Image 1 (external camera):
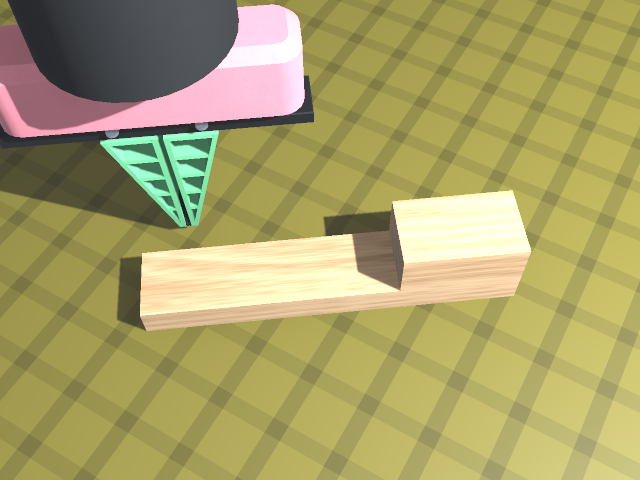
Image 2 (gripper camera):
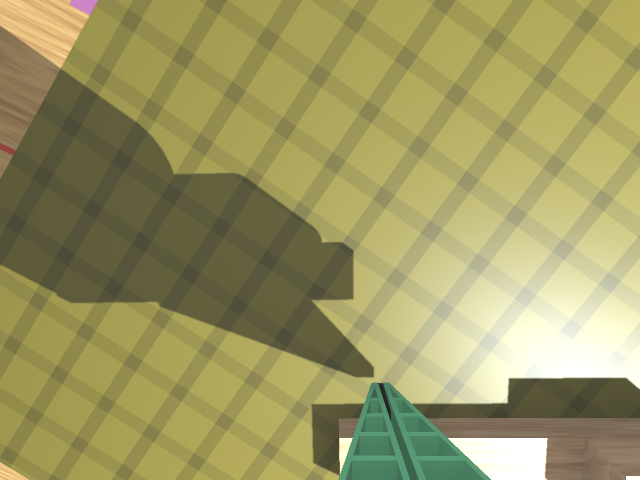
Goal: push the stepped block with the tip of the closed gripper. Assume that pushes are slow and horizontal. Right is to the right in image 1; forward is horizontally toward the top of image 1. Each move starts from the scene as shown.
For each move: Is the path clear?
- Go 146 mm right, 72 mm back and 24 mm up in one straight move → No
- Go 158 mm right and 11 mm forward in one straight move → Yes
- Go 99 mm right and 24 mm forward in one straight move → Yes
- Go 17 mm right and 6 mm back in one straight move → Yes
